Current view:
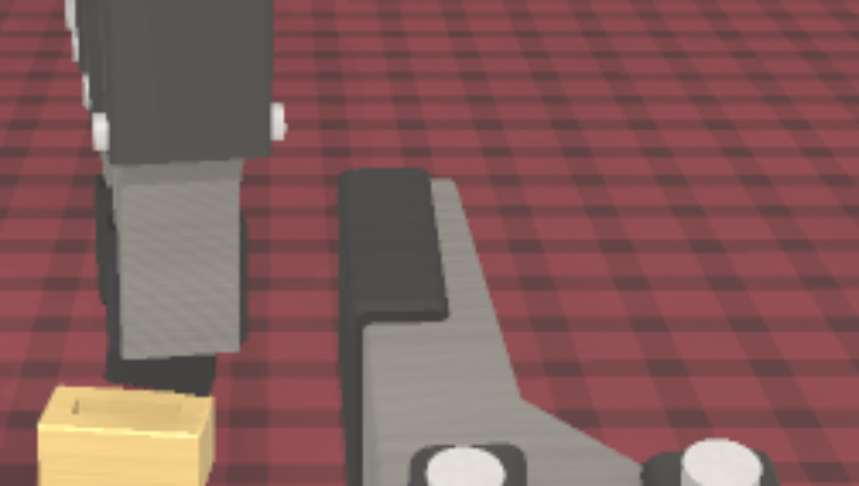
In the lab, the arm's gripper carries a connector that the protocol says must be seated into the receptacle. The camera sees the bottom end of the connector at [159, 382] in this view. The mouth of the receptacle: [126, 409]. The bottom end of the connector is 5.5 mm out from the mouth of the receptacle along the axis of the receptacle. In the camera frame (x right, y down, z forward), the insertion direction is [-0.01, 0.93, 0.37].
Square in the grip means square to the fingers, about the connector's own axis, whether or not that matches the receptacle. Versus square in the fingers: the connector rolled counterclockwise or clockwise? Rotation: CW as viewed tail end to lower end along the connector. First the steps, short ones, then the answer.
Across its lower end, its midline runs from [107, 373] to [212, 390]
Square in the fingers, that would run from [106, 382] to [212, 382]
So it's rolled about 17° clockwise
So: Clockwise
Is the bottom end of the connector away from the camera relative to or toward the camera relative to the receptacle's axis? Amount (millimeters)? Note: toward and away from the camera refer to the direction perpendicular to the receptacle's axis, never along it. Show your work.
Lower end at [159, 382], receptacle at [126, 409]
Gap along the axis ≈ 5.5 mm
Pushed straight in, it lands at [160, 417]
Its miss has a component of 9.0 px toward the camera
Scale that way ≈ 3.31 px/mm
Offset = 9.0 / 3.31 = 2.7 mm
So: Toward, 2.7 mm
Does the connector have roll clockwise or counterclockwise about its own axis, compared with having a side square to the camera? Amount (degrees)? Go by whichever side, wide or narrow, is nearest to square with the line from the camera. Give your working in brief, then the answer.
Across its lower end, its midline runs from [107, 373] to [212, 390]
Square to the camera, that would run from [106, 377] to [212, 386]
So it's rolled about 8° clockwise
So: Clockwise, 8 degrees
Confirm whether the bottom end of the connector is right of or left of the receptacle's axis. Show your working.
Lower end at [159, 382], receptacle at [126, 409]
Gap along the axis ≈ 5.5 mm
Pushed straight in, it lands at [160, 417]
Its miss has a component of 34.0 px right
Scale that way ≈ 7.05 px/mm
Offset = 34.0 / 7.05 = 4.8 mm
So: Right
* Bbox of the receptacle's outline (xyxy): [69, 398, 182, 420]
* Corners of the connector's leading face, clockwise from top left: [110, 365], [214, 382], [209, 399], [104, 382]
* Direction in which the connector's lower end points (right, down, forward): [-0.11, 0.88, 0.47]
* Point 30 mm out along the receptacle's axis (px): [120, 214]
